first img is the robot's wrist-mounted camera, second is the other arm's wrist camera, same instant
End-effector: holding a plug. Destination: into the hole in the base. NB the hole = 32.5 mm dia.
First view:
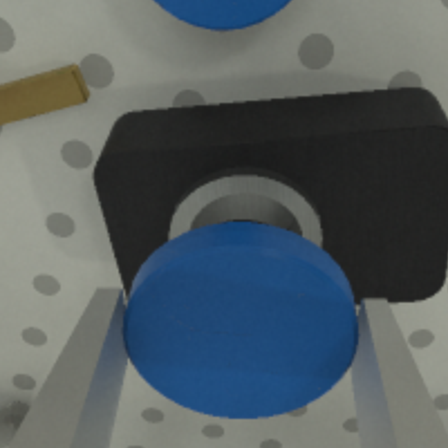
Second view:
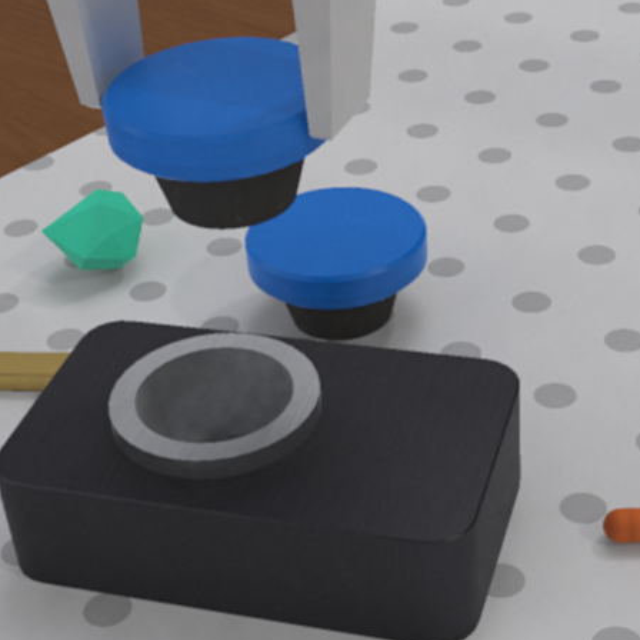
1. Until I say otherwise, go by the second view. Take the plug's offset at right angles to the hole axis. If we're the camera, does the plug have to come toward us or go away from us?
toward us
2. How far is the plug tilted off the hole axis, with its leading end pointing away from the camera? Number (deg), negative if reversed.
0
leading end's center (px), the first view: [243, 268]
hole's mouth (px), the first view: [245, 243]
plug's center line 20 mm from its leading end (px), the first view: [240, 330]
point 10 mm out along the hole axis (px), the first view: [244, 264]
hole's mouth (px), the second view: [214, 393]
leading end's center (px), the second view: [233, 196]
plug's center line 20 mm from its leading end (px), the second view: [221, 104]
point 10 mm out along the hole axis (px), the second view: [208, 353]
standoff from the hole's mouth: 36 mm
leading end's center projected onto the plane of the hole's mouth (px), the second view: [252, 344]
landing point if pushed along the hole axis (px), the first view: [246, 187]
